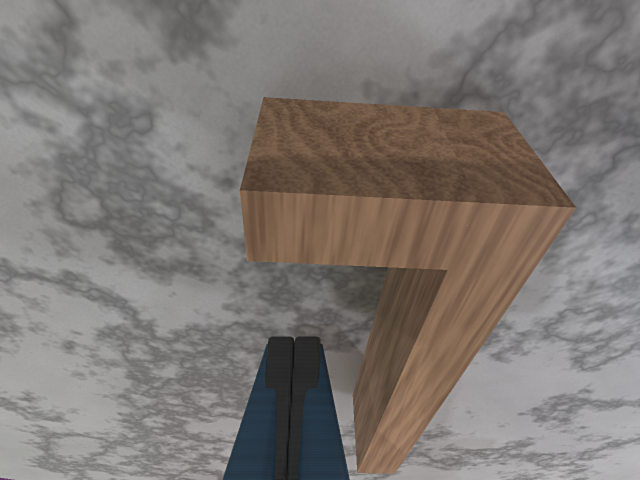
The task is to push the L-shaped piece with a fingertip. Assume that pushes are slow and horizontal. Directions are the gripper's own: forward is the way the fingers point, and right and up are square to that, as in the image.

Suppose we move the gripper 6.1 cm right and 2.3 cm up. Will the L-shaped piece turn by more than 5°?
Yes

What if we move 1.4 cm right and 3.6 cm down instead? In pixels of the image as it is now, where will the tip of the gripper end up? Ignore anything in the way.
(337, 397)
